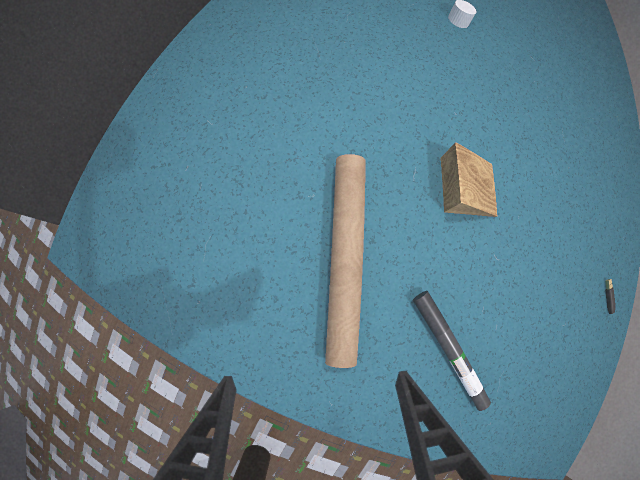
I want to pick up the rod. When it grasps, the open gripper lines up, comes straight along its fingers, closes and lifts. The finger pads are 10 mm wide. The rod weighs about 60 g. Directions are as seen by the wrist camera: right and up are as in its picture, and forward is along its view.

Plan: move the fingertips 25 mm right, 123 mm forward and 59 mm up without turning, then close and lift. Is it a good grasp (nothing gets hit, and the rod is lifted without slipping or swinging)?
No.
